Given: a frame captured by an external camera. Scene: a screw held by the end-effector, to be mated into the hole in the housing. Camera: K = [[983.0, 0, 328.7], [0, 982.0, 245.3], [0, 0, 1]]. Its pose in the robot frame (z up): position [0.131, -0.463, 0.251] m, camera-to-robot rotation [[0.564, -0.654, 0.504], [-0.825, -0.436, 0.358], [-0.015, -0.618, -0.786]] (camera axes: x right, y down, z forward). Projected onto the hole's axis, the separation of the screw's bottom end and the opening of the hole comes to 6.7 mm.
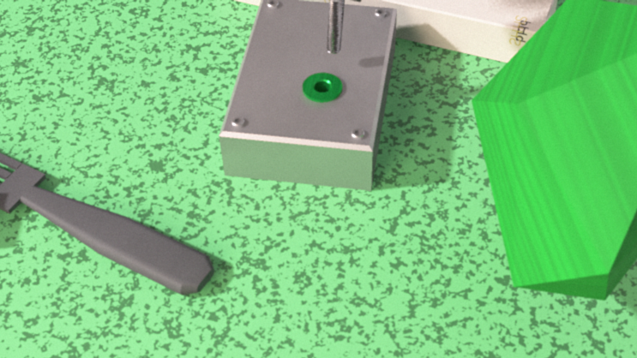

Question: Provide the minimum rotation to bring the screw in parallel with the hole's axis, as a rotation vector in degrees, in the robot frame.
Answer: [-3, -2, 0]
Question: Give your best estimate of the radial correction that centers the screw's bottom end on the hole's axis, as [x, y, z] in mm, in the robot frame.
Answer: [-11.2, -2.9, 0.0]
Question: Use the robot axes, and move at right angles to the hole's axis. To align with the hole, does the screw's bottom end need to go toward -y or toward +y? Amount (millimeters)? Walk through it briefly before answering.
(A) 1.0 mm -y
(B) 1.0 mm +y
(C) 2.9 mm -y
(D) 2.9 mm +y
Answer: Move to the right ≈ -4.1 mm, along [0.58, -0.82, 0.00]
Move away from the viewer ≈ -10.8 mm, along [0.82, 0.58, 0.00]
y: -4.1 × -0.82 + -10.8 × 0.58 = -2.9 mm
Final answer: C
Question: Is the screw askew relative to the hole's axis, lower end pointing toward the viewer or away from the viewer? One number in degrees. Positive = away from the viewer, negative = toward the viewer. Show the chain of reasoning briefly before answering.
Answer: Lower end at [333, 49]
10 mm back along its center line: [335, 26]
If it were straight, that would be at [333, 26]
The difference has a component of 0.0 px away from the viewer
At about 1.94 px/mm, that's 0.0 / 1.94 = 0.0 mm
Its top leans asin(0.0 / 10) = 0° that way
Final answer: 0
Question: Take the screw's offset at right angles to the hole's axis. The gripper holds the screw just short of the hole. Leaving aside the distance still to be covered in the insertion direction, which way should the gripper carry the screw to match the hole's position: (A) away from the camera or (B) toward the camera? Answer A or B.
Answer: B
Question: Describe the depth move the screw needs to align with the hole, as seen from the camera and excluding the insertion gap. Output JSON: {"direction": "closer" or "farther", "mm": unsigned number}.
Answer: {"direction": "closer", "mm": 10.8}
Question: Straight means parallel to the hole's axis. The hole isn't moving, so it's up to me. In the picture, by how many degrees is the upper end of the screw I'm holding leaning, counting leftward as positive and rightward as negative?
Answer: -4°
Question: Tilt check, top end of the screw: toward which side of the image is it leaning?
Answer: Right
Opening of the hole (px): [322, 86]
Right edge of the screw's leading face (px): [340, 49]
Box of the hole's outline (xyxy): [313, 80, 330, 91]
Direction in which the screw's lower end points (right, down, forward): [-0.06, 0.62, 0.78]
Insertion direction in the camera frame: [0.01, 0.62, 0.79]
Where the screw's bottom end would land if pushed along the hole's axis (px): [333, 64]
